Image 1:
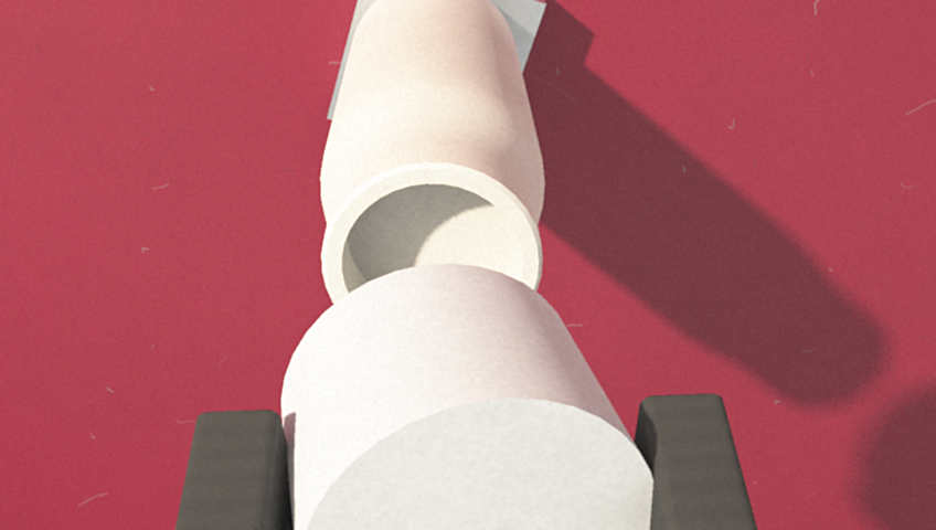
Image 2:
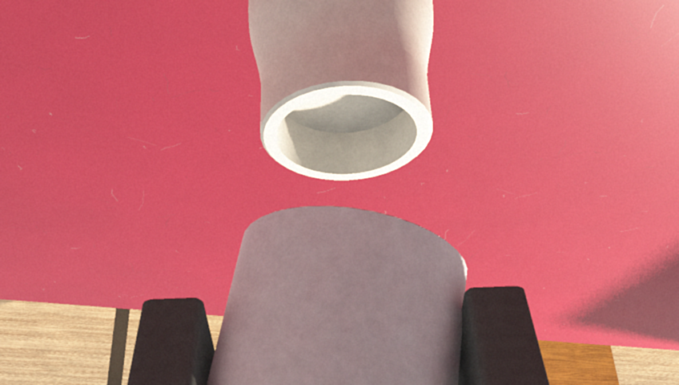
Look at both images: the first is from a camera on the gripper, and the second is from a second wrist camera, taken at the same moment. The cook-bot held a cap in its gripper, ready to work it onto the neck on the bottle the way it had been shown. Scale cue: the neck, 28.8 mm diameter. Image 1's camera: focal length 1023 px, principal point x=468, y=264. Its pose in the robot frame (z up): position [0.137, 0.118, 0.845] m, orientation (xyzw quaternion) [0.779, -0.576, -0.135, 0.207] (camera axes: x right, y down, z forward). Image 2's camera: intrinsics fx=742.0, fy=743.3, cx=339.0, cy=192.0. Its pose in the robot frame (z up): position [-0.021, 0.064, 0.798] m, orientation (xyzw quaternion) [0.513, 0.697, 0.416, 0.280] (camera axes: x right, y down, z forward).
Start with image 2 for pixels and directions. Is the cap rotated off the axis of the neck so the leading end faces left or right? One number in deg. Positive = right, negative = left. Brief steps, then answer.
Leading end at x=353, y=260
10 mm back along its center line: x=343, y=324
If it were straight, that would be at x=356, y=324
The difference has a component of 13.6 px left
At about 7.1 px/mm, that's 13.6 / 7.1 = 1.9 mm
Its tail end leans asin(1.9 / 10) = 11° that way, so its leading end points right
Answer: +11
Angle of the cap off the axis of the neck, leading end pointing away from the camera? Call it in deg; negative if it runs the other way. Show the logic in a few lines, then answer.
If it were straight, the cap would be seen about 65° from end-on
It's seen about 66° from end-on
Its tail end leans 66 - 65 = 1° farther from the camera, so its leading end points closer to the camera
Answer: -1
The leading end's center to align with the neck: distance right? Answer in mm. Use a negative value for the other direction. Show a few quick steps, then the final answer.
Leading end at x=353, y=260, neck at x=346, y=137
Gap along the axis ≈ 23.9 mm
Pushed straight on, it lands at x=346, y=126
Its miss has a component of 0.8 px right
Scale that way ≈ 6.04 px/mm
Offset = 0.8 / 6.04 = 0.1 mm
Answer: -0.1
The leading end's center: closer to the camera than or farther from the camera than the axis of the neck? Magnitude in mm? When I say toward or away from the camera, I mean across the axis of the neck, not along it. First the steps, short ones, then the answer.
Image 2: leading end at x=353, y=260, neck at x=346, y=137
Image 1: leading end at x=432, y=395, neck at x=432, y=266
Let g be the gap along the axis, d the offset away from image 2's camera, and s the offset to the right in image 2
s ≈ 0.1 mm
In image 2 it looks 18.0 mm out along the axis: 0.83 g + 0.56 d = 18.0
In image 1 it looks 14.3 mm out along the axis: 0.48 g - 0.87 d + 0.07 s = 14.3
Solving: g = 23.9 mm, d = -3.3 mm
Answer: 3.3 mm closer
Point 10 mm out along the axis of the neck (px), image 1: x=432, y=306
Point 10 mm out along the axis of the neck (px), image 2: x=349, y=189
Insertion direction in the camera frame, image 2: [-0.04, -0.87, 0.50]
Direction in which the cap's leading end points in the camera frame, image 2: [0.16, -0.86, 0.48]
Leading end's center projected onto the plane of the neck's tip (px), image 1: x=433, y=287
